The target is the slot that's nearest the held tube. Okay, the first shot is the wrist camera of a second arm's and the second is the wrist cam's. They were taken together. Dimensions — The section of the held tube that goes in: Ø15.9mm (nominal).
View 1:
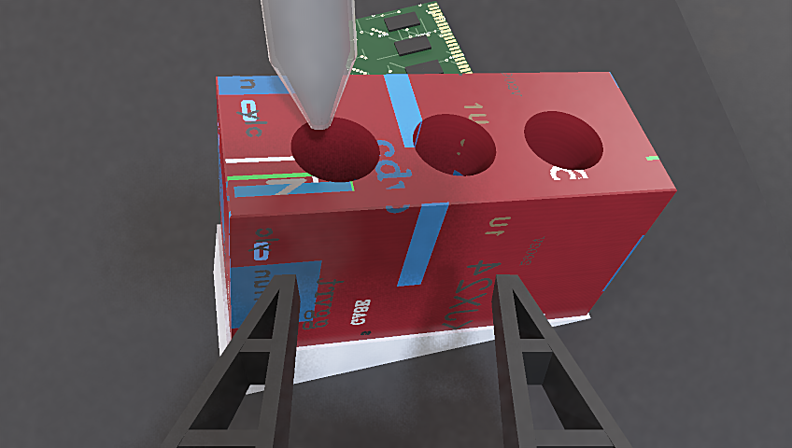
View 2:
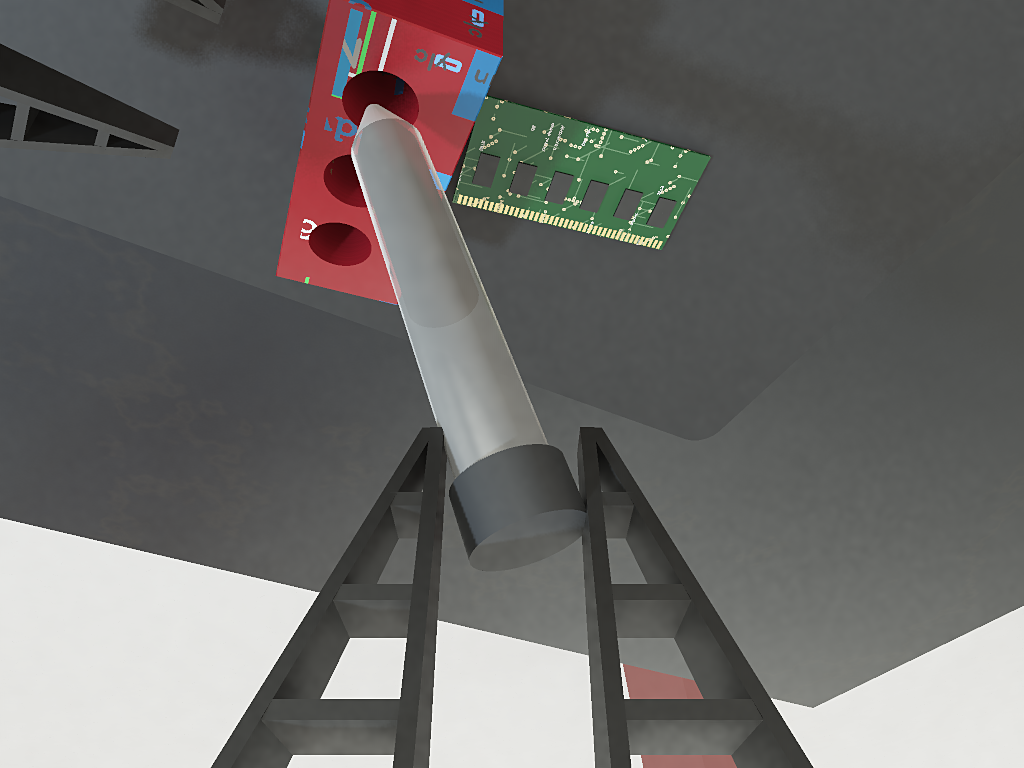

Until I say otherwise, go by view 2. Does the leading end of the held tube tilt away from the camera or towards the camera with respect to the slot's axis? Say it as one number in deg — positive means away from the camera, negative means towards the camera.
+6
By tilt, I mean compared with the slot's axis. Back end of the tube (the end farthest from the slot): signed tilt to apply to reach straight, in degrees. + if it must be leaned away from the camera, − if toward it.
6°
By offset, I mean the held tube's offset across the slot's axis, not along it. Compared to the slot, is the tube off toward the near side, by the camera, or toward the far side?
Toward the near side, 4 mm.
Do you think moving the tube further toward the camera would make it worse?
Yes
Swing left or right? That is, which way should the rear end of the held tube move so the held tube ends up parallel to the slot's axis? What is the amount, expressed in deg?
left, 17°
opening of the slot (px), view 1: (335, 148)
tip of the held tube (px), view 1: (320, 124)
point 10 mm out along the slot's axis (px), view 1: (341, 112)
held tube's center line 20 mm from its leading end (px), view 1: (310, 24)
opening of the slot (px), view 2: (380, 104)
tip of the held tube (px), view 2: (373, 111)
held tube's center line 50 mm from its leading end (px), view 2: (430, 265)
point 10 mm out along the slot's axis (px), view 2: (376, 131)
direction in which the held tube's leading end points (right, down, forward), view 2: [-0.32, -0.78, 0.53]
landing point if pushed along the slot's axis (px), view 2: (377, 88)
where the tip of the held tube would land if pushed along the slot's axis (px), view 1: (316, 155)
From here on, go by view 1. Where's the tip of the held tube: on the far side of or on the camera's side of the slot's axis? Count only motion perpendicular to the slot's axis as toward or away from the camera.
camera's side
